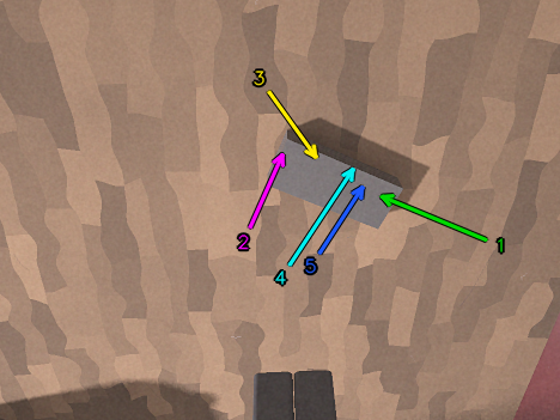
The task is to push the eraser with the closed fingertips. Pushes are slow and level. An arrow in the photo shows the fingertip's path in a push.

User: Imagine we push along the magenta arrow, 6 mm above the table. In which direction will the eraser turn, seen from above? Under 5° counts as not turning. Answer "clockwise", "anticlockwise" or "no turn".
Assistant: clockwise
